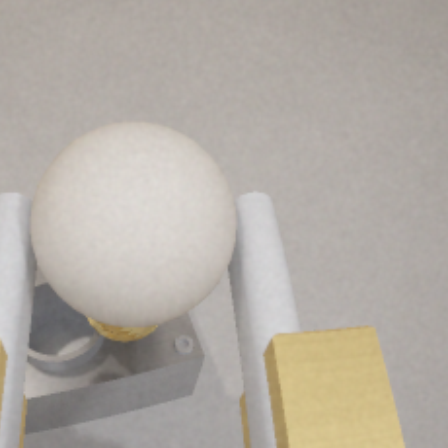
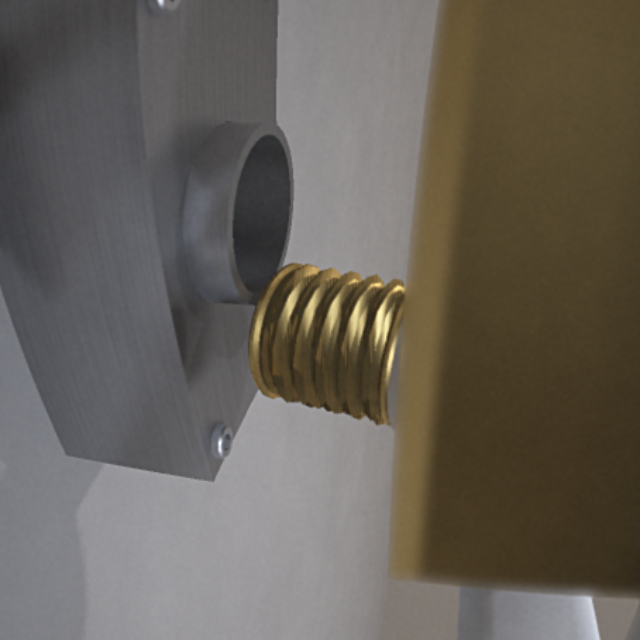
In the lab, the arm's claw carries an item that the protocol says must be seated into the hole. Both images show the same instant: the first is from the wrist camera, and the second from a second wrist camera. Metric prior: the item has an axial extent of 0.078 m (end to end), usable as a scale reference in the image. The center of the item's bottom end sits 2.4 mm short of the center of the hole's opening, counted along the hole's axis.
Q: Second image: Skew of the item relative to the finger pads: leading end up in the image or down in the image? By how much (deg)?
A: up, 2.0 deg

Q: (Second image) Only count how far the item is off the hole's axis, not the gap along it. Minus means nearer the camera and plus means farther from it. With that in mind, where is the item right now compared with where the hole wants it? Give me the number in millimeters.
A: +8.8 mm

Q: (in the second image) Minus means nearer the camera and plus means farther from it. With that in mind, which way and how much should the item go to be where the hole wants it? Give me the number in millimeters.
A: -8.8 mm

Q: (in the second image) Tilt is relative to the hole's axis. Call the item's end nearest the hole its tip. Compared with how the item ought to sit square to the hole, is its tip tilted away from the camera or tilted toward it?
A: Away from the camera

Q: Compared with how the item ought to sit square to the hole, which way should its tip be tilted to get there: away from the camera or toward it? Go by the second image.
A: Toward it

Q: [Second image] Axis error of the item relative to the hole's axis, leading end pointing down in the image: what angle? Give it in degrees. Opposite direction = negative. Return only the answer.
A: -4.6

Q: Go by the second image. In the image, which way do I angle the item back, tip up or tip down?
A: Tip down

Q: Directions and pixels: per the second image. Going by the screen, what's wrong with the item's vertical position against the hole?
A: It's low
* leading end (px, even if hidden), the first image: x=123, y=304
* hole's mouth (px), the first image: x=55, y=317
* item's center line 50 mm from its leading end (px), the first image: x=132, y=234
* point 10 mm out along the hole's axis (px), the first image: x=52, y=301
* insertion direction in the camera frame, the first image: [0.00, 0.73, 0.68]
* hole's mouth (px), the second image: x=264, y=214
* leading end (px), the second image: x=281, y=329
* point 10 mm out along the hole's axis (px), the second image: x=320, y=217
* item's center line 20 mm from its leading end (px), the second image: x=381, y=350
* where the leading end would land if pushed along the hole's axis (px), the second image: x=269, y=328
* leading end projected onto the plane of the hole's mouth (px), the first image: x=123, y=308

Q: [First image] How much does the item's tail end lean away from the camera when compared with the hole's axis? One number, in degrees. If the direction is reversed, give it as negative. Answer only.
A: -11.0

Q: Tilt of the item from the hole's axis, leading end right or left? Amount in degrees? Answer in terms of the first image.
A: left, 0.8 deg
